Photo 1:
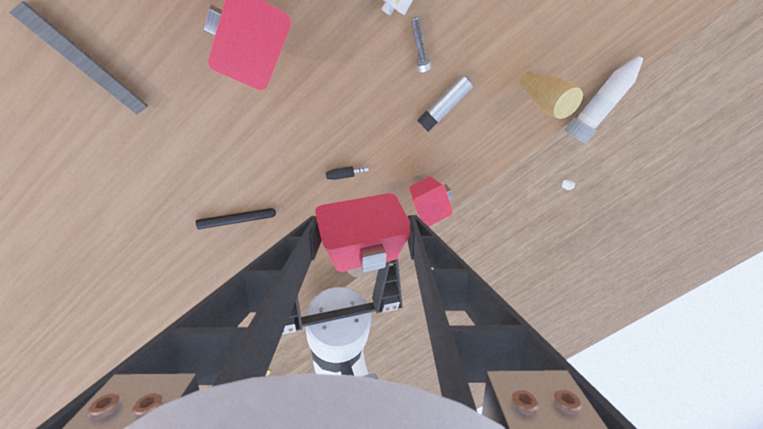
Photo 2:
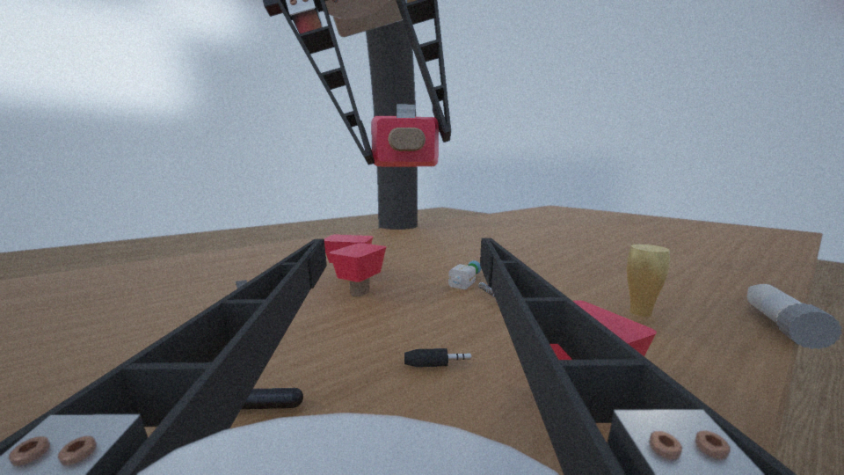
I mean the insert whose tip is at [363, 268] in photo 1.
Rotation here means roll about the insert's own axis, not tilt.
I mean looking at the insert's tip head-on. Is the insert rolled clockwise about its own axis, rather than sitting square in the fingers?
yes
